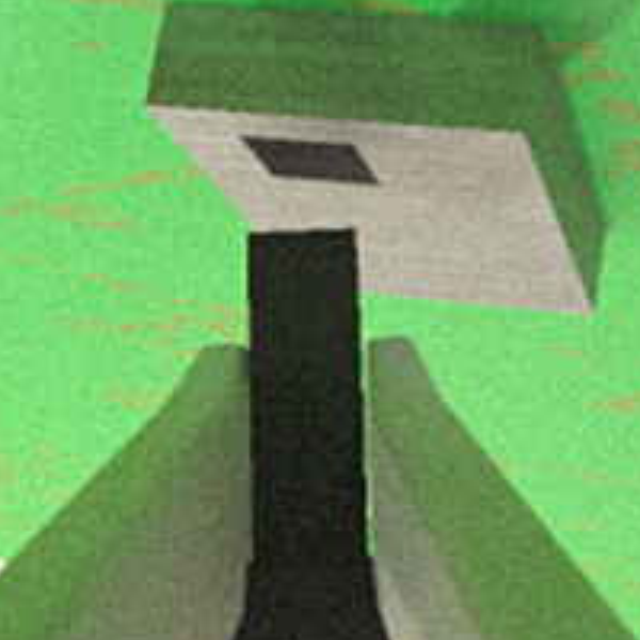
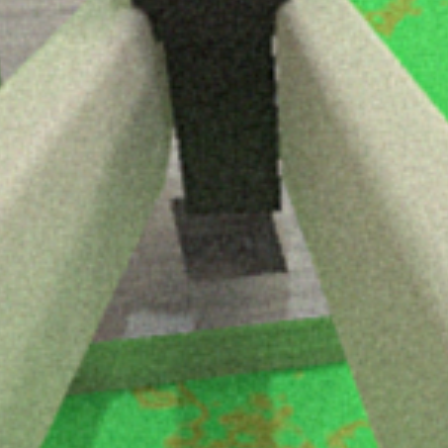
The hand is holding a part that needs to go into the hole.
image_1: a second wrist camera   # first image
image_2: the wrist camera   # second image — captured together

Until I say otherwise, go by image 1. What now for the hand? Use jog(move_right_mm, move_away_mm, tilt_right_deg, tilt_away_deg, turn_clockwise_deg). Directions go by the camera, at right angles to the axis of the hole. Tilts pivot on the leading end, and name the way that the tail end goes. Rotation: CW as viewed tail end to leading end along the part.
jog(-0.7, -2.3, -11, 4, -12)
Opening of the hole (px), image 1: (311, 161)
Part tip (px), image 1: (304, 246)
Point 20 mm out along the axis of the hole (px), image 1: (275, 362)
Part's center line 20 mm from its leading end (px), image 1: (310, 450)
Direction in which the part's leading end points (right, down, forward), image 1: [-0.04, -0.96, 0.27]
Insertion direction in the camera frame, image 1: [0.16, -0.96, 0.22]
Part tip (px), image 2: (234, 175)
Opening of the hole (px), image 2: (228, 234)
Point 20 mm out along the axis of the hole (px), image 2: (256, 122)
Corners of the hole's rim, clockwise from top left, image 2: (169, 198), (265, 189), (288, 272), (188, 283)
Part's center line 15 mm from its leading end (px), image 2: (226, 91)
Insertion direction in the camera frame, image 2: [-0.17, 0.70, 0.69]
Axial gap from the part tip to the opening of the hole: 7.8 mm
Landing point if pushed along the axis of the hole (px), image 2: (224, 217)
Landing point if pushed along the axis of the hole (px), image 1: (317, 169)
